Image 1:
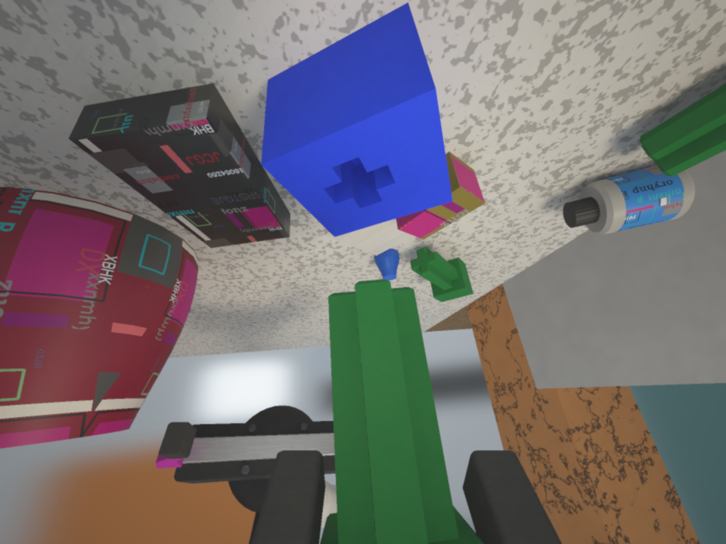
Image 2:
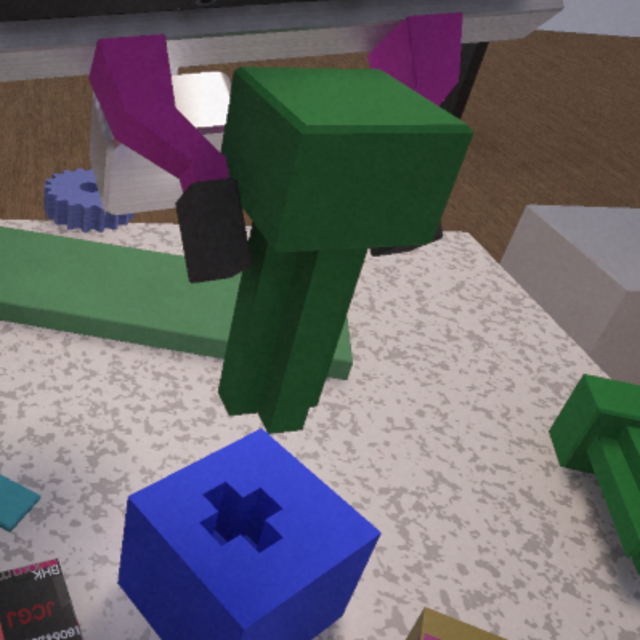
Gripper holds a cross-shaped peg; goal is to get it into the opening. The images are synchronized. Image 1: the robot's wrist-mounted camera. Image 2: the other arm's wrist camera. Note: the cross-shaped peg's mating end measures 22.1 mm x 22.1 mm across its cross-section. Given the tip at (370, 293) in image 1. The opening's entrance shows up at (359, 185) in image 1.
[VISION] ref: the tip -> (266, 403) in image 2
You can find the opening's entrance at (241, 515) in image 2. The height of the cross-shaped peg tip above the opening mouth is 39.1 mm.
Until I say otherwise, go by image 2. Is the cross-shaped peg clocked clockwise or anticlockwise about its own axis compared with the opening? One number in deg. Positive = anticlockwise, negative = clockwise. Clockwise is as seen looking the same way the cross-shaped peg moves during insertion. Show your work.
Across its tip, its midline runs from (227, 407) to (304, 399)
Matched to the opening, that would run from (235, 418) to (294, 389)
So it's rolled about 23° clockwise
Answer: -23

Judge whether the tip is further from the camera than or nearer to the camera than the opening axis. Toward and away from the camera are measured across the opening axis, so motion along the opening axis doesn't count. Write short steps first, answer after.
Image 2: tip at (266, 403), opening at (241, 515)
Image 1: tip at (370, 293), opening at (359, 185)
Let g be the gap along the axis, d the offset away from image 2's camera, and s the offset to the right in image 2
s ≈ -1.4 mm
In image 2 it looks 26.5 mm out along the axis: 0.66 g + 0.75 d = 26.5
In image 1 it looks 28.1 mm out along the axis: 0.75 g - 0.53 d + 0.39 s = 28.1
Solving: g = 38.9 mm, d = 1.1 mm
Answer: further

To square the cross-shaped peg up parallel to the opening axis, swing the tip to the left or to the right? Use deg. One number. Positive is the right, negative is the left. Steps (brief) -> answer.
Tip at (266, 403)
50 mm back along its center line: (316, 212)
If it were straight, that would be at (316, 212)
The difference has a component of 0.4 px to the left
At about 5.26 px/mm, that's 0.4 / 5.26 = 0.1 mm
Its tail end leans asin(0.1 / 50) = 0° that way
Answer: 0

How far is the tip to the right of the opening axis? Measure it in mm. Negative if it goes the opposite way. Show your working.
Tip at (266, 403), opening at (241, 515)
Gap along the axis ≈ 39.1 mm
Pushed straight in, it lands at (237, 510)
Its miss has a component of 5.3 px to the left
Scale that way ≈ 3.79 px/mm
Offset = 5.3 / 3.79 = 1.4 mm
Answer: -1.4

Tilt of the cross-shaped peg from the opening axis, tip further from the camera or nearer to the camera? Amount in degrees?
0 deg

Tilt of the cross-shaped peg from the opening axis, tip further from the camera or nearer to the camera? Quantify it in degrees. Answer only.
0 deg
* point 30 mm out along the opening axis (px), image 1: (368, 266)
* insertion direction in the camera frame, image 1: [-0.09, -0.91, 0.40]
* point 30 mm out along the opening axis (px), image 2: (263, 435)
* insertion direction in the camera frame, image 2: [-0.09, 0.79, 0.60]
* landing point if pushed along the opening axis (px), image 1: (357, 182)
